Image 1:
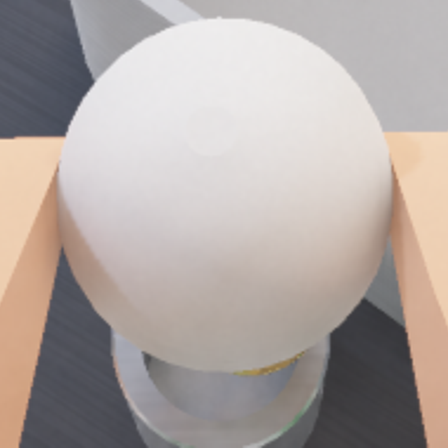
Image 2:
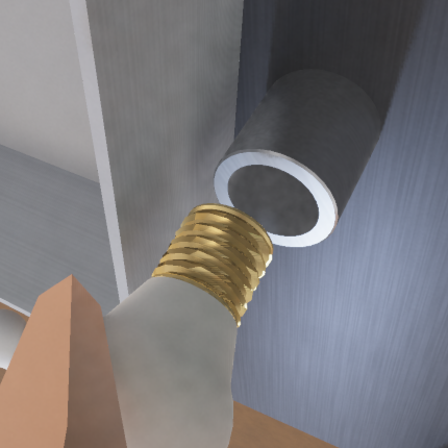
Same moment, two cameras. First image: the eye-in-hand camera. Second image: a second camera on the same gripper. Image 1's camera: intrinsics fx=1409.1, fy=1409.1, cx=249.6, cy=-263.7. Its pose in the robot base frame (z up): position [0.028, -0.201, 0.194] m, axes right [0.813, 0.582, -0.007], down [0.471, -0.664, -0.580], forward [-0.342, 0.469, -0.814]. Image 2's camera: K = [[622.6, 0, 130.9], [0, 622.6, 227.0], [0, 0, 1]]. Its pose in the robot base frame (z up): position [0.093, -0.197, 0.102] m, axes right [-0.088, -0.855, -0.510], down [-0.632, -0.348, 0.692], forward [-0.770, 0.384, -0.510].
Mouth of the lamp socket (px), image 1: x=221, y=332
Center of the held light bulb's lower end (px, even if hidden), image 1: x=251, y=294
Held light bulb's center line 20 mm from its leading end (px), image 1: x=237, y=240
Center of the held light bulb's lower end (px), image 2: x=230, y=233
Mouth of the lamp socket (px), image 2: x=271, y=202
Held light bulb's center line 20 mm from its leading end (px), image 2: x=181, y=324
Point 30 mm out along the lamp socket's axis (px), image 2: x=199, y=325
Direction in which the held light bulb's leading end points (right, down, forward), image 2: [0.48, -0.73, 0.49]
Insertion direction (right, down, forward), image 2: [0.51, -0.69, 0.51]
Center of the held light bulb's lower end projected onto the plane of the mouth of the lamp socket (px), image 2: x=257, y=189
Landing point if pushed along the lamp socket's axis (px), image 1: x=251, y=321
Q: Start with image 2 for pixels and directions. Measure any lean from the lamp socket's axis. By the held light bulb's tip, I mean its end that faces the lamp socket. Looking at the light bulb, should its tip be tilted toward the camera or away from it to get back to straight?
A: away
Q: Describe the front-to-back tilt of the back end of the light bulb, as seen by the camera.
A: Leaning away from the camera
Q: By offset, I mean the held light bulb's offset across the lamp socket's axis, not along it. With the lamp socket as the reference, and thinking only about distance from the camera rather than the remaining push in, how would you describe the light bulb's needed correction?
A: Further from the camera
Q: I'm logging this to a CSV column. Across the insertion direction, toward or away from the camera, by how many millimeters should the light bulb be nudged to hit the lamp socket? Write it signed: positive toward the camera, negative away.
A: -1
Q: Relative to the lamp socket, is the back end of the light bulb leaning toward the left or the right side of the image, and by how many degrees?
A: Toward the right side, 2.6 degrees
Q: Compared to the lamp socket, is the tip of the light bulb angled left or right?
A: Left.
